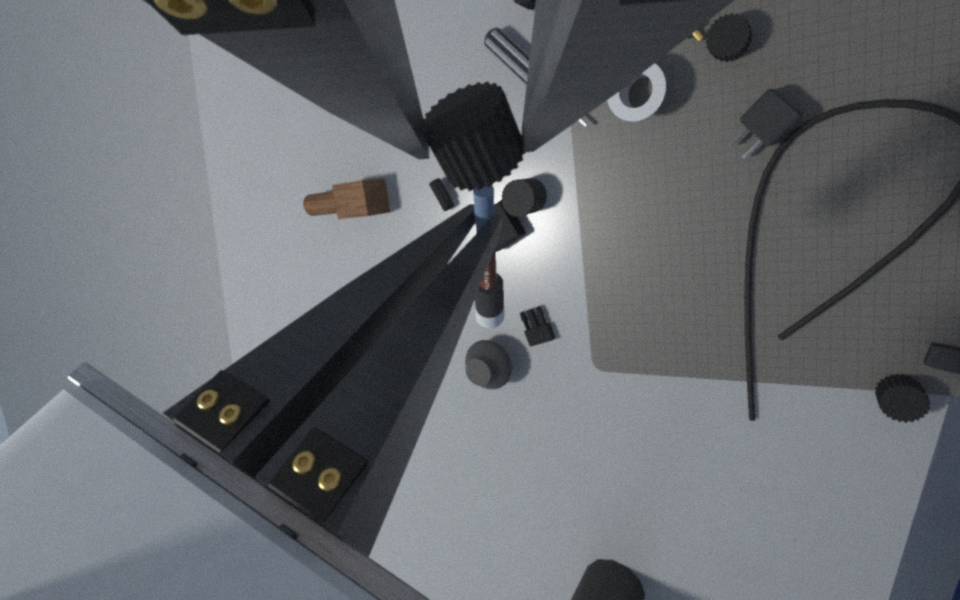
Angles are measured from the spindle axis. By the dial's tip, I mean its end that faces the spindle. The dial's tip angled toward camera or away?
toward

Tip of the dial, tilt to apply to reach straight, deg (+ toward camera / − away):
-7.8°

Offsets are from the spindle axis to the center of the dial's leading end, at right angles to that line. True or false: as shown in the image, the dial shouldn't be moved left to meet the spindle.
False

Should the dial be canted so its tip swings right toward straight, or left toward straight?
Left

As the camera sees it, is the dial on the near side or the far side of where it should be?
the near side

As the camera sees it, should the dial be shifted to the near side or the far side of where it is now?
the far side
